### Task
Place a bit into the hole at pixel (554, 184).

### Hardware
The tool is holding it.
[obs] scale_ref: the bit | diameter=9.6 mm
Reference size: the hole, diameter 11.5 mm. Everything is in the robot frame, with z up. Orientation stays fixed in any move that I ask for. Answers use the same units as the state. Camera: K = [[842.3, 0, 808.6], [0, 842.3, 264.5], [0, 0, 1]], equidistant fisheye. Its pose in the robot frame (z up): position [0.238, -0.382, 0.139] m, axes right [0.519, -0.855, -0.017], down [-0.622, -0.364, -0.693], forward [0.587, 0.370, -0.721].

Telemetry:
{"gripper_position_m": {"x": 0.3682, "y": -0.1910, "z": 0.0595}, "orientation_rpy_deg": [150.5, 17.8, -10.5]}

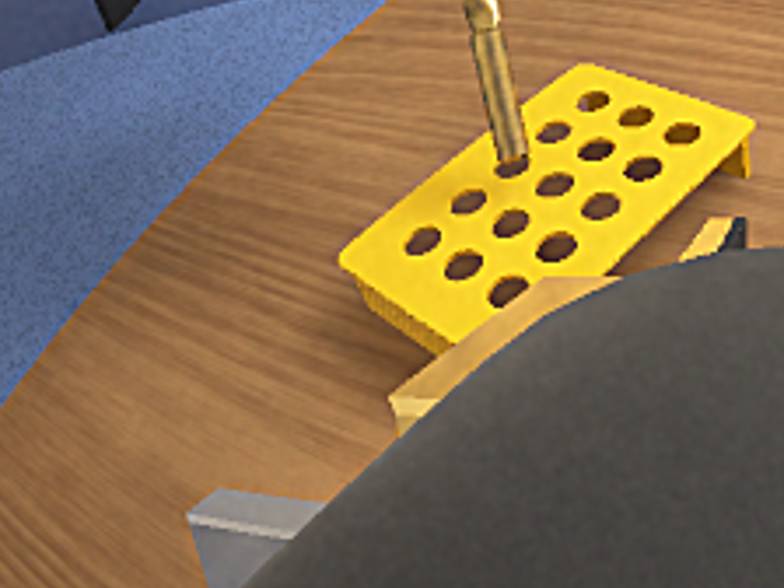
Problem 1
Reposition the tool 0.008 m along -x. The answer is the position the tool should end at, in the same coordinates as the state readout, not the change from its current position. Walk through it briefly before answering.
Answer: Now at {"x": 0.3682, "y": -0.1910, "z": 0.0595}
Move by {"x": -0.0080, "y": 0.0000, "z": 0.0000}
x: 0.3682 - 0.0080 = 0.3602
y: -0.1910 + 0.0000 = -0.1910
z: 0.0595 + 0.0000 = 0.0595
=> {"x": 0.3602, "y": -0.1910, "z": 0.0595}

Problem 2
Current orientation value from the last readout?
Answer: [150.5, 17.8, -10.5]
